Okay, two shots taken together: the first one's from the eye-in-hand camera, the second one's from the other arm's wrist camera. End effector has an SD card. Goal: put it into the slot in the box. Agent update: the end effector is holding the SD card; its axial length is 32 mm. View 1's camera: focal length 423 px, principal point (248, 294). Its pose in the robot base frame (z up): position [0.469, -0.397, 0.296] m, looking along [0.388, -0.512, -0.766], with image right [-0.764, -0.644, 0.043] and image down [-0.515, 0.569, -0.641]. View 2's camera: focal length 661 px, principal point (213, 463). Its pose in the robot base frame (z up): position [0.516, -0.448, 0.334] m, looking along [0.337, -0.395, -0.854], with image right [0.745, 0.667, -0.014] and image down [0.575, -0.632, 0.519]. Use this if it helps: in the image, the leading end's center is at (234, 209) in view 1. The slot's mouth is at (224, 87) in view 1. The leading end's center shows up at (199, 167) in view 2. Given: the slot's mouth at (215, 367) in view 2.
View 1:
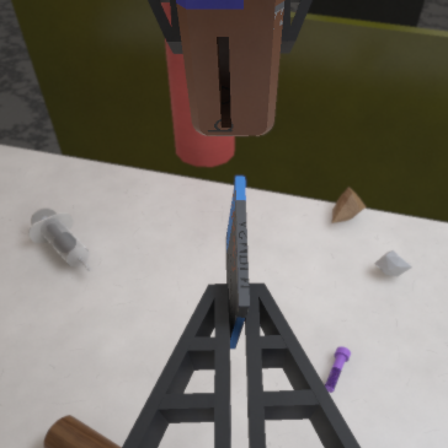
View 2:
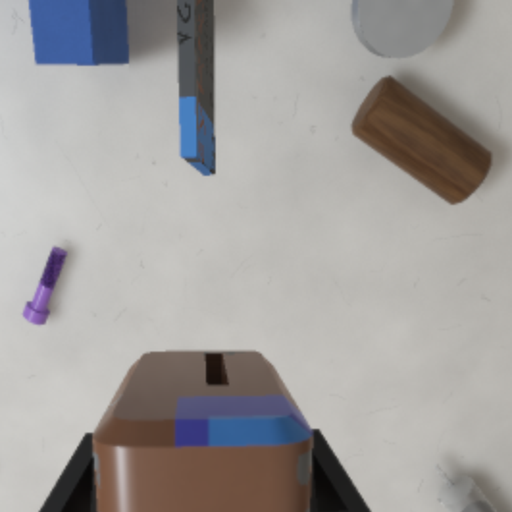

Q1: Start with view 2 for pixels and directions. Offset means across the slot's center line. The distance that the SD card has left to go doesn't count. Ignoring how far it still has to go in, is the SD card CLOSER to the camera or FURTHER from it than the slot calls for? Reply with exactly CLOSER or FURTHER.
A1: FURTHER
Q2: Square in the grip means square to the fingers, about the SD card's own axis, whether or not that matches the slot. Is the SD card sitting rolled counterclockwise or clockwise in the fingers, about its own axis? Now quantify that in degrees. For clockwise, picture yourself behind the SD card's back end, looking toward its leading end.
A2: 7 degrees clockwise
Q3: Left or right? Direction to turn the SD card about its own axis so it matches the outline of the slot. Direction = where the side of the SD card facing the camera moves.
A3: right
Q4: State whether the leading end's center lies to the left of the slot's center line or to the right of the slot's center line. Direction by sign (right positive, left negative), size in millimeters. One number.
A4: -2
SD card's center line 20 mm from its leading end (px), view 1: (236, 280)
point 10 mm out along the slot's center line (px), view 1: (224, 115)
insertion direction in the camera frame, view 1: [-0.03, -0.89, 0.45]
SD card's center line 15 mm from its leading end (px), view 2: (198, 48)
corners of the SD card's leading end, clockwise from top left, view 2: (180, 157), (196, 157), (215, 175), (202, 175)
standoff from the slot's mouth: 27 mm
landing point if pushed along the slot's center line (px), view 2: (202, 351)
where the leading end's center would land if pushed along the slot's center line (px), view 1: (232, 132)
